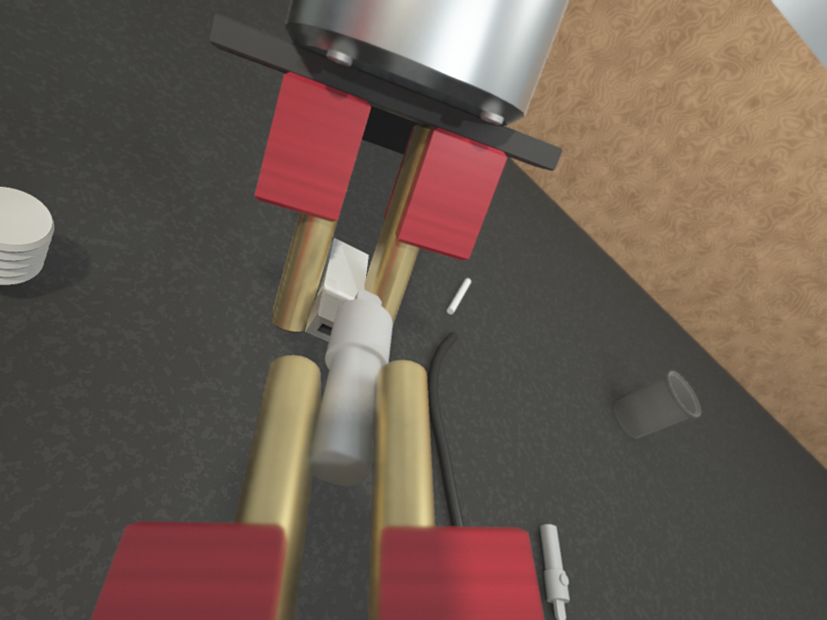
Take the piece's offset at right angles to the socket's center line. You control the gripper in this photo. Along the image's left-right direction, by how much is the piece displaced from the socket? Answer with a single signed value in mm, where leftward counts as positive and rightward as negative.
-7.5 mm

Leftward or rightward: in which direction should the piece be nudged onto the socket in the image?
Leftward

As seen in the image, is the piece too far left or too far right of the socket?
Too far right

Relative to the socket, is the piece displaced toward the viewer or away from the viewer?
Toward the viewer

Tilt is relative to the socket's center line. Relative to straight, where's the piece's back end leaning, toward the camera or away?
It's leaning toward the camera.

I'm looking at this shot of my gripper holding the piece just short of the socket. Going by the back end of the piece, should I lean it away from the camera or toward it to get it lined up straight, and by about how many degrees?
Away from the camera, 3°

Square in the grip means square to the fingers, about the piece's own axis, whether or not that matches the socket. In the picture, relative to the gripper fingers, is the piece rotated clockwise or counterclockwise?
It's rotated clockwise.

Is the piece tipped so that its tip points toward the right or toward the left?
Its tip points toward the right.
